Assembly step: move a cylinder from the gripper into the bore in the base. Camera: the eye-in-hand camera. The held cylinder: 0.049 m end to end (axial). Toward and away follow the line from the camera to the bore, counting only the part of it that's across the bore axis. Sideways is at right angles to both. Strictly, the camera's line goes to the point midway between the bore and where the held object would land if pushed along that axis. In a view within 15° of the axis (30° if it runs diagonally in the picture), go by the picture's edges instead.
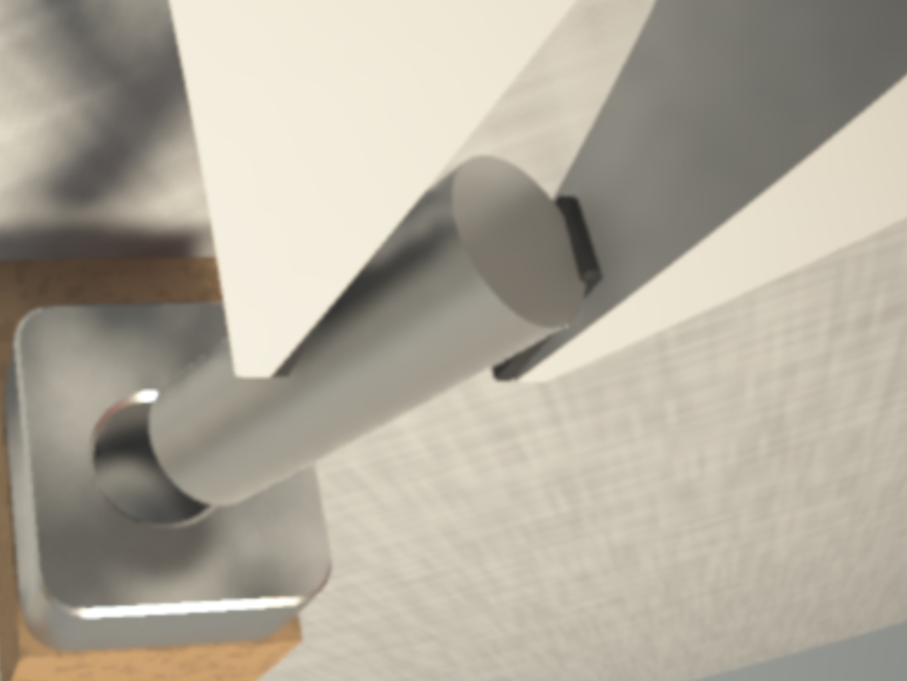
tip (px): (209, 437)
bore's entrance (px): (161, 458)
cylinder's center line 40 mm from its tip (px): (450, 285)
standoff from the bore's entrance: 14.7 mm
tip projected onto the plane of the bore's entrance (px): (182, 487)

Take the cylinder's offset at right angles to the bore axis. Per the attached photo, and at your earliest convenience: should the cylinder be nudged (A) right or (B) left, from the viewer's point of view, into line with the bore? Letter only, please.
B

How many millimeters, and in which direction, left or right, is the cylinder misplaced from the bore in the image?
4.0 mm, right

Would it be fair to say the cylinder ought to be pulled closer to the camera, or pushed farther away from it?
pushed

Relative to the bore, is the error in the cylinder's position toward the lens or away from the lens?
Toward the lens

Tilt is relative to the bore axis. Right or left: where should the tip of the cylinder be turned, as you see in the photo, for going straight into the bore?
right

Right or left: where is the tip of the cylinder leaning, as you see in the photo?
left
